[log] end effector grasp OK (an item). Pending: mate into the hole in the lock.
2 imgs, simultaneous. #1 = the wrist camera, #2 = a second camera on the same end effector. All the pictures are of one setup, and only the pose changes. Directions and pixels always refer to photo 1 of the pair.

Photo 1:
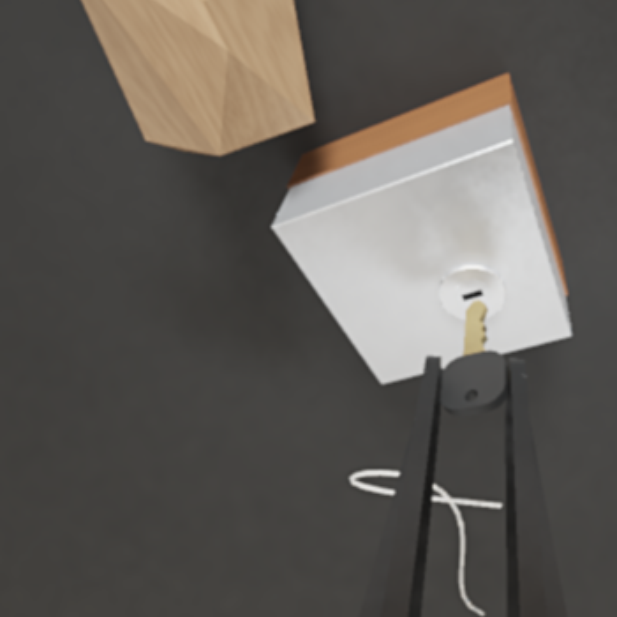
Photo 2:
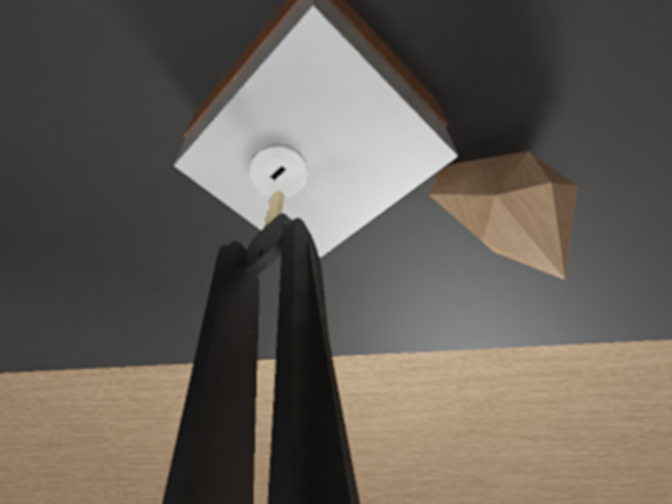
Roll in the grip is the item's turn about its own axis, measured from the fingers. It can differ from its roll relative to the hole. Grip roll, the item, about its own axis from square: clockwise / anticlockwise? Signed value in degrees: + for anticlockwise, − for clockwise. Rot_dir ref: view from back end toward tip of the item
+22

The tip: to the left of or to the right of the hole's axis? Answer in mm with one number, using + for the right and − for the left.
+2

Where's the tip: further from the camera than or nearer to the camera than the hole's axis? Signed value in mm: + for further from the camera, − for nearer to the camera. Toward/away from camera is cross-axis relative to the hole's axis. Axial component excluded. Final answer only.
-4

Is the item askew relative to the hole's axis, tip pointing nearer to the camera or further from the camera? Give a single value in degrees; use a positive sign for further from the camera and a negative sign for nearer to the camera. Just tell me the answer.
-5

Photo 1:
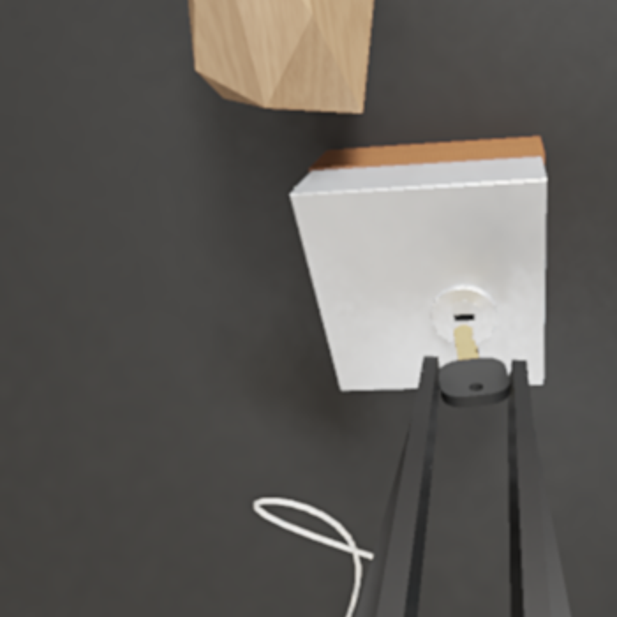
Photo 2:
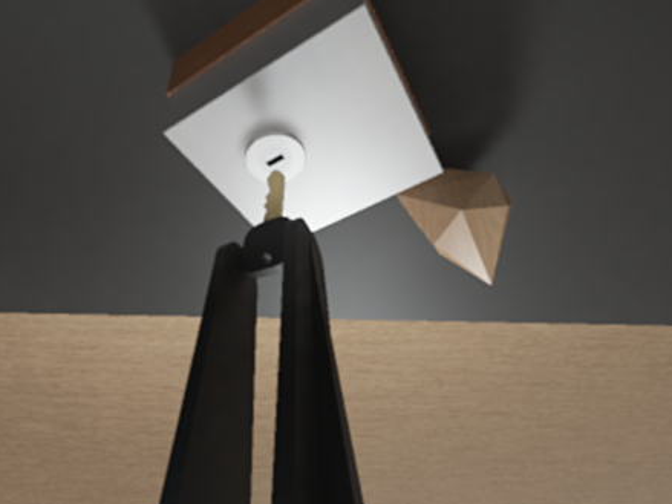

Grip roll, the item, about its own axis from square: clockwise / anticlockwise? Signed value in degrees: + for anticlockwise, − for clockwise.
+6

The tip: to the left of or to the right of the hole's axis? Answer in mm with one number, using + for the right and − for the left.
0

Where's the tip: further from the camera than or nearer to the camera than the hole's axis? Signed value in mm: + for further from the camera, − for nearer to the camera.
0

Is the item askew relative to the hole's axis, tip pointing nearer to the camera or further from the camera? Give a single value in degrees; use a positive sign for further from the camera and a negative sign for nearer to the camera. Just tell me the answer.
+4

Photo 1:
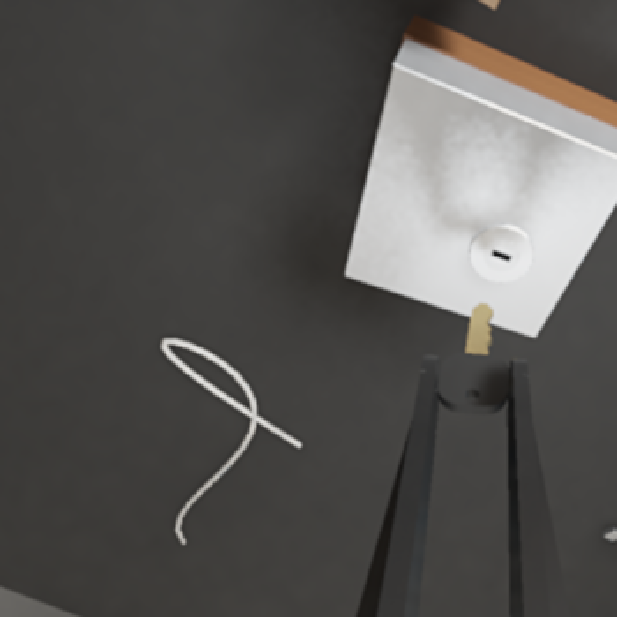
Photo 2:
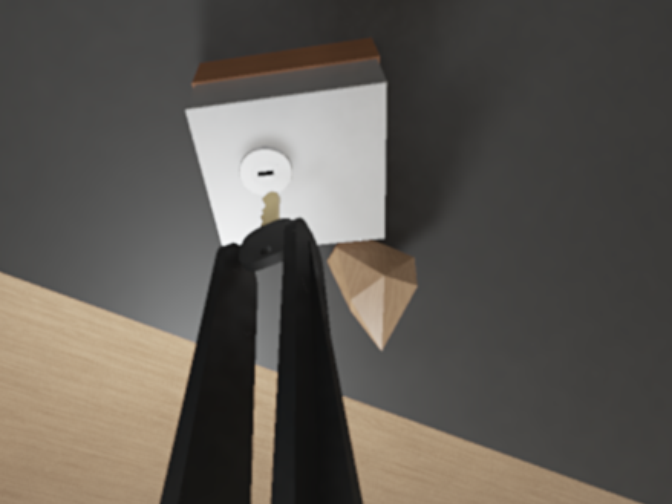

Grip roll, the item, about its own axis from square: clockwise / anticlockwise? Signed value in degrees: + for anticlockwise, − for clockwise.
0

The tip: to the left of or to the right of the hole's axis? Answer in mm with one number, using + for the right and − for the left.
-5

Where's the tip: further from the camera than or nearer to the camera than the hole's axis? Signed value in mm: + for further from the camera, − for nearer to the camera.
+4

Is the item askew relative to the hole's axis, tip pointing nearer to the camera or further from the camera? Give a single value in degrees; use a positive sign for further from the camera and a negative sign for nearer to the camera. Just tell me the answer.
-4

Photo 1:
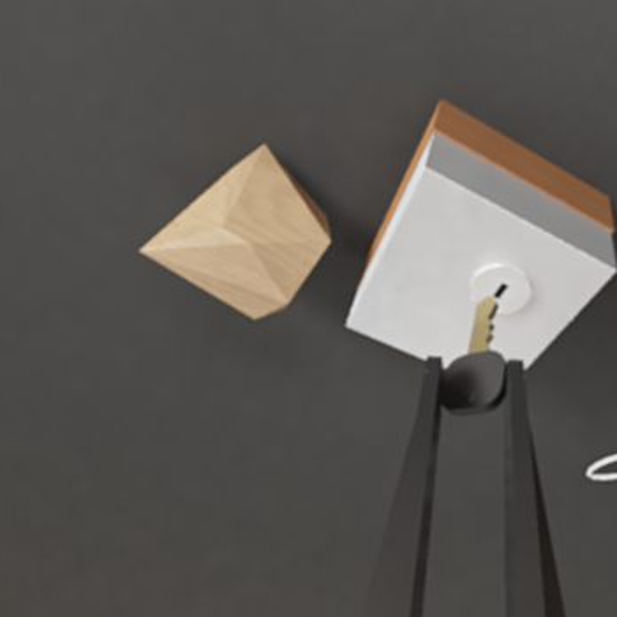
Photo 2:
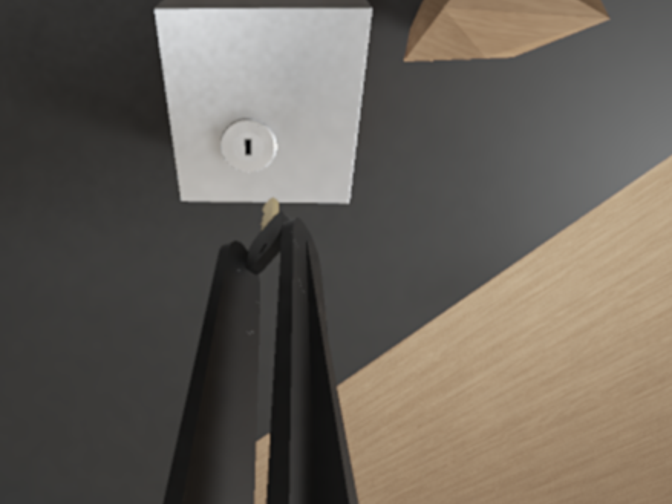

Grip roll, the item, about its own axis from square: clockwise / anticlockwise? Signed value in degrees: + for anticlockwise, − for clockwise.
+27

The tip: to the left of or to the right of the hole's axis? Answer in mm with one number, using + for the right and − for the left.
-4

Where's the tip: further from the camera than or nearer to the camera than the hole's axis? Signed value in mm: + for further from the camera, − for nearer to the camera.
-15

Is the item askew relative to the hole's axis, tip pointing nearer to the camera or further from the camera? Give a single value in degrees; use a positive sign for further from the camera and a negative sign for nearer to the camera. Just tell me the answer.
-8

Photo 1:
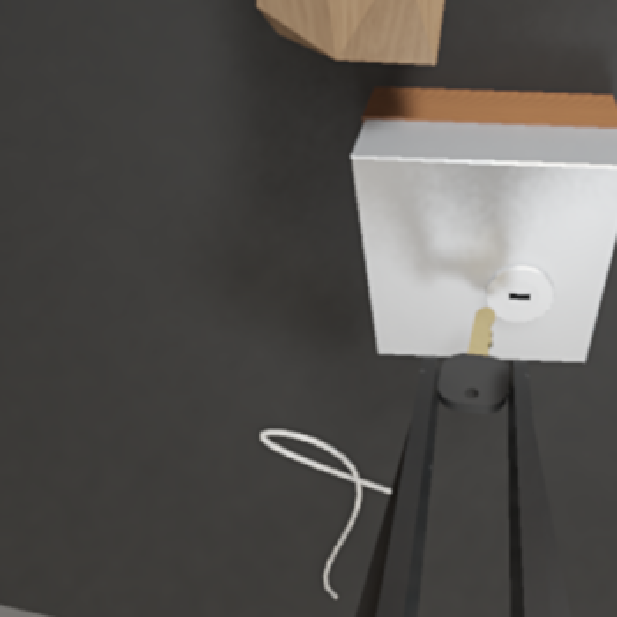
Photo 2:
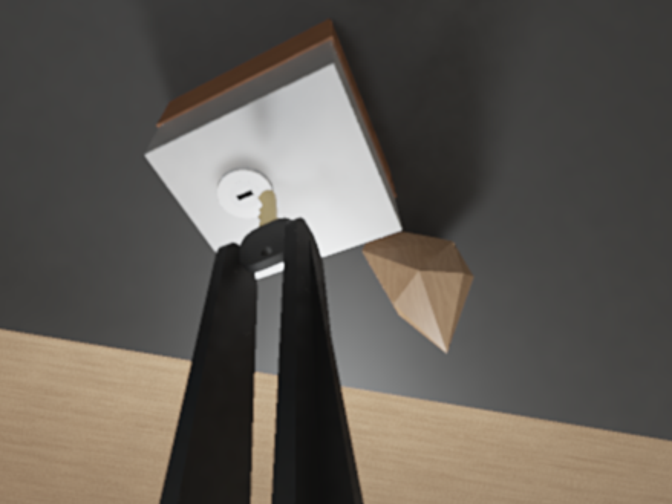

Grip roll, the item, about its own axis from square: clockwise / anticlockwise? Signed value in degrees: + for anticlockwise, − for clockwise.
0

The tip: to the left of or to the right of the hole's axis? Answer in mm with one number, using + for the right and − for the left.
-11

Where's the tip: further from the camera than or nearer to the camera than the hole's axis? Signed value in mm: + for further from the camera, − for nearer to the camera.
0

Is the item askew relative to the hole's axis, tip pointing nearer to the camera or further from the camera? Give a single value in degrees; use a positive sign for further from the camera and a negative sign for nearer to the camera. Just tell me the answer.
+1

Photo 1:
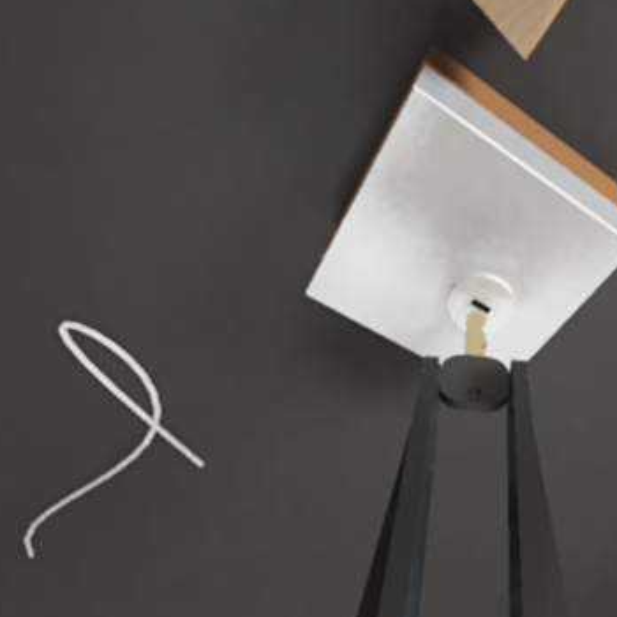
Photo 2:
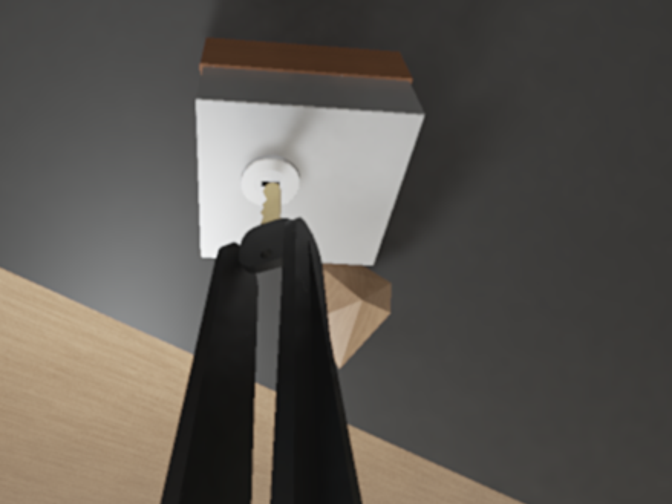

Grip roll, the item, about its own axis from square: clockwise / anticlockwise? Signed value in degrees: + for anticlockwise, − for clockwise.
-4

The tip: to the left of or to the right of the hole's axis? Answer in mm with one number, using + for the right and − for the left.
-1

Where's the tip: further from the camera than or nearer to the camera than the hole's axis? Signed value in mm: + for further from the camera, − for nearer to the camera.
+1

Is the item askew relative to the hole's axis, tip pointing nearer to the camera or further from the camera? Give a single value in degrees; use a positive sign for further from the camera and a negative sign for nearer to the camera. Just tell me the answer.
-3
